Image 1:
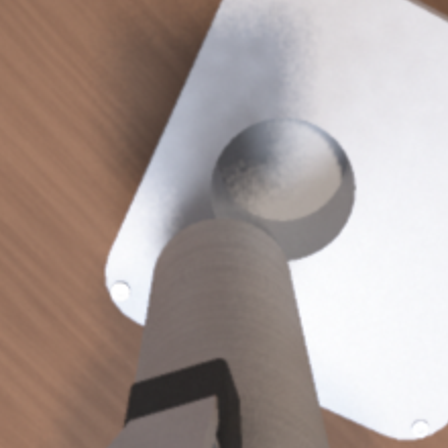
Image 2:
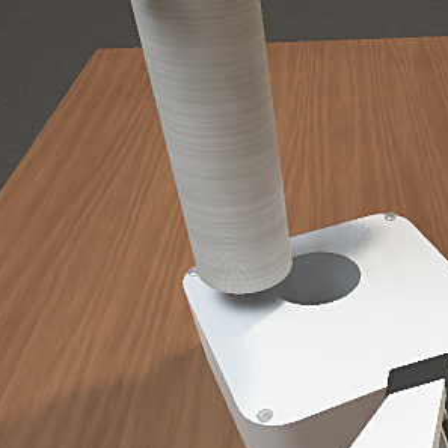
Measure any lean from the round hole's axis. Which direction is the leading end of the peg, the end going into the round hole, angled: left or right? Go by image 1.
left

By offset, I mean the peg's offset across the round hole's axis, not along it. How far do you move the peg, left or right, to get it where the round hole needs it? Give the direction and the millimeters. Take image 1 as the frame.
11.6 mm right

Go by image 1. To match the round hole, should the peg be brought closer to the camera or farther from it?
Closer

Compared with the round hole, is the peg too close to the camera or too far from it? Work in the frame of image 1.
Too far

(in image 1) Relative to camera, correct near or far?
Near
